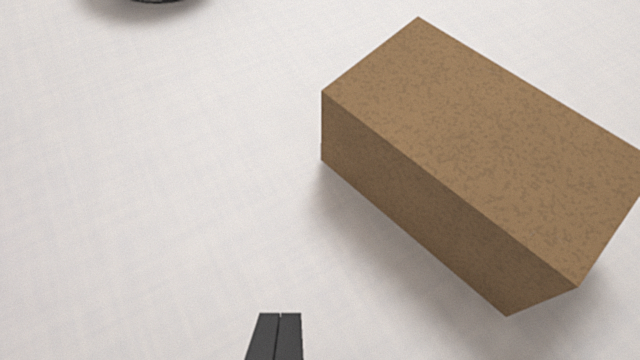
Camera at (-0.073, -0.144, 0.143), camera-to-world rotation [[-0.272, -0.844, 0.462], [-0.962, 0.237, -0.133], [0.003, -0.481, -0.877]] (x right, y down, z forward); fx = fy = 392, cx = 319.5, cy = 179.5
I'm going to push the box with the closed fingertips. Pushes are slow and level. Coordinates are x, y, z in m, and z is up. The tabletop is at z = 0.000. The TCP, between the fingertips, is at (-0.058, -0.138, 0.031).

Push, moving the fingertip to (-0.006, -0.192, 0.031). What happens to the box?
It slides, and turns clockwise by about 20° (seen from above).
